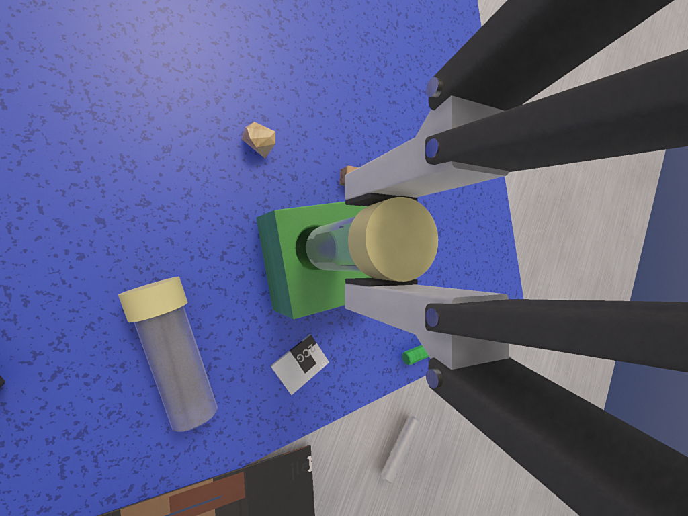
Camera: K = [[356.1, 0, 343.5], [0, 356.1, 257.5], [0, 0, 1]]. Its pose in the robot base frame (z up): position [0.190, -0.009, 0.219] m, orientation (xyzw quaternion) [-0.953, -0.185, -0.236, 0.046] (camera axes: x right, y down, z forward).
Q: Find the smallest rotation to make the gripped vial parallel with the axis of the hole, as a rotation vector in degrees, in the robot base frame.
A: [-1, 5, 0]
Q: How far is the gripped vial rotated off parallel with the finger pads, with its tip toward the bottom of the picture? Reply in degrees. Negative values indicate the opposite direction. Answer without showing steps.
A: 1
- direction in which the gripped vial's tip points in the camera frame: [-0.38, 0.01, 0.92]
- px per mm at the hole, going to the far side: 1.7
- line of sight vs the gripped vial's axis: 20°
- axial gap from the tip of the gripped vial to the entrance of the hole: 9.7 mm
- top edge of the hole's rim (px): [315, 226]
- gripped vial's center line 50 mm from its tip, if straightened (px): [379, 244]
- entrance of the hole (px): [316, 248]
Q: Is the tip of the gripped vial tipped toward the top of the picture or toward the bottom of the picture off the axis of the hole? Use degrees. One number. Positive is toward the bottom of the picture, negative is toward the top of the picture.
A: 1
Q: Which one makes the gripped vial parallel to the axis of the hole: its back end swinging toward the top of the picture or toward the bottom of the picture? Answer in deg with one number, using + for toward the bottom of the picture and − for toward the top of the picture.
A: 1
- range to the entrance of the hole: 19.7 cm
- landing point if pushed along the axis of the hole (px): [319, 248]
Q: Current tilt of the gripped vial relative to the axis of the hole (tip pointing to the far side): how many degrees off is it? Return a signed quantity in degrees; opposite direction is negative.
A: 5
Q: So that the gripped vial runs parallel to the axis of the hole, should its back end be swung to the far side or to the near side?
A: far side
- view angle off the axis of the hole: 24°
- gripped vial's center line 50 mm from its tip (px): [369, 243]
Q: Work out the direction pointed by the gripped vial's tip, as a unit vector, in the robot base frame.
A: [0.09, 0.02, -1.00]
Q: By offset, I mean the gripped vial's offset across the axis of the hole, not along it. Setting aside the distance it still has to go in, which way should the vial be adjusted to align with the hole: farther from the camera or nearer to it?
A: Nearer
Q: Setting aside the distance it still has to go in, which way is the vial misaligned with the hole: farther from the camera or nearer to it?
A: Farther
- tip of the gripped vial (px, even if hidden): [326, 247]
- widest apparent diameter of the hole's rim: 44 px
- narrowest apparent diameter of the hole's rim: 40 px
